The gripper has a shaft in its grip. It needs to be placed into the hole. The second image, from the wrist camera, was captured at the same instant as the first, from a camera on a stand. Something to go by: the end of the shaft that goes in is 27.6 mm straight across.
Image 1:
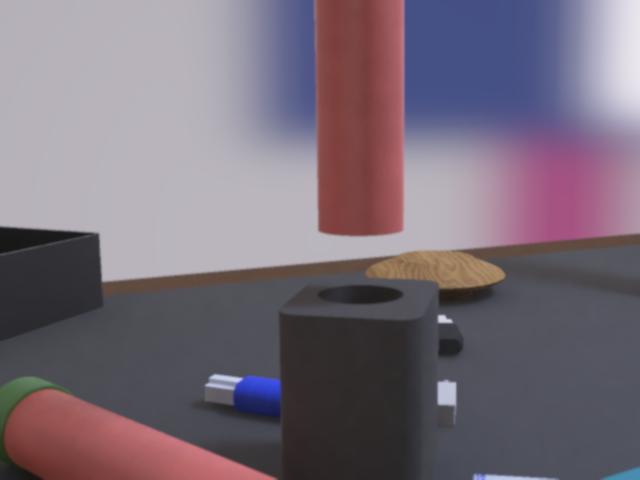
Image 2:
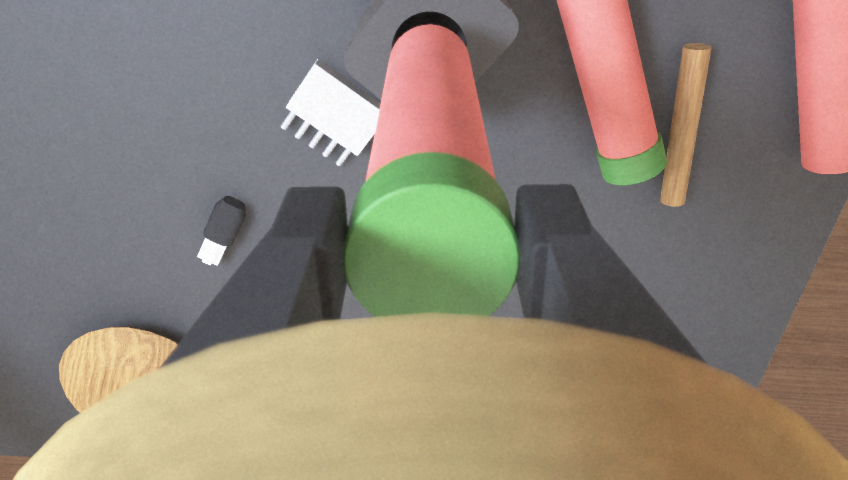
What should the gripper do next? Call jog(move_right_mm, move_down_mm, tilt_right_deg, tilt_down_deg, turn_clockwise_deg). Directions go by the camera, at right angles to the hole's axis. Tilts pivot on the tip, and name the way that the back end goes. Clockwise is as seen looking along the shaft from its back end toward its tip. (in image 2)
jog(0.0, 0.3, 0, 0, 0)
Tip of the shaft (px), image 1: (360, 229)
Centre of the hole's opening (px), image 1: (360, 294)
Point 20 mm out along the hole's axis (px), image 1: (360, 233)
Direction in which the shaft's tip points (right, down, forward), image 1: [0.02, 0.99, 0.16]
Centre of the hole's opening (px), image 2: (429, 51)
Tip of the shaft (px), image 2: (429, 66)
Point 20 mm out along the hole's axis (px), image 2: (429, 66)
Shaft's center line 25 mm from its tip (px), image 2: (429, 89)
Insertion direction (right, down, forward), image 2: [0.00, -0.51, 0.86]
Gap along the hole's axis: 21.4 mm
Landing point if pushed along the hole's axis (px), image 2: (429, 50)
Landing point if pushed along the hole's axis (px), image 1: (361, 294)

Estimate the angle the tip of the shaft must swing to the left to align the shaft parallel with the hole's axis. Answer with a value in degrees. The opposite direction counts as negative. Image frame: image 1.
0.0
